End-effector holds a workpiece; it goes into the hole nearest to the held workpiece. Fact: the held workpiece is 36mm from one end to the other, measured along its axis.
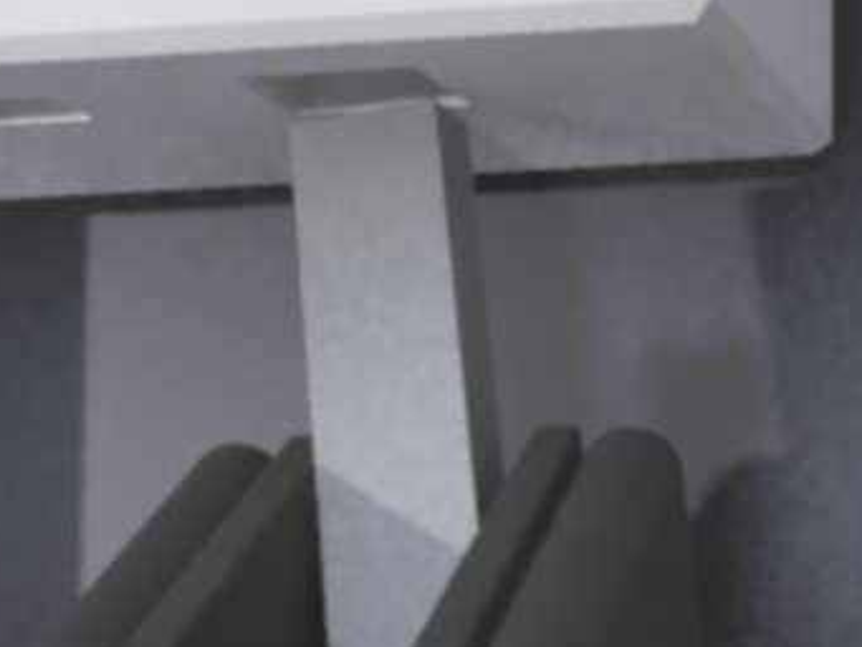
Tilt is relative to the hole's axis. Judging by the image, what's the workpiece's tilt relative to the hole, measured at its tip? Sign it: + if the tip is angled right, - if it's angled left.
-8°

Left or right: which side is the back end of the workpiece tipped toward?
Right

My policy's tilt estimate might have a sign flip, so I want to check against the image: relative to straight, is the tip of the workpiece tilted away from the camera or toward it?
The tip is tilted away from the camera.

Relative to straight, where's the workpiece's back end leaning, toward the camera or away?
It's leaning toward the camera.

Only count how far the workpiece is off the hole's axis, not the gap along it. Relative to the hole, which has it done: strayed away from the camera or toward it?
away

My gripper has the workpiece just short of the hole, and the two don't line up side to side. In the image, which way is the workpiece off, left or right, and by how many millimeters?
Right, 1.4 mm

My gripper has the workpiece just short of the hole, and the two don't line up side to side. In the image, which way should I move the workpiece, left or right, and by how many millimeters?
Left, 1.4 mm
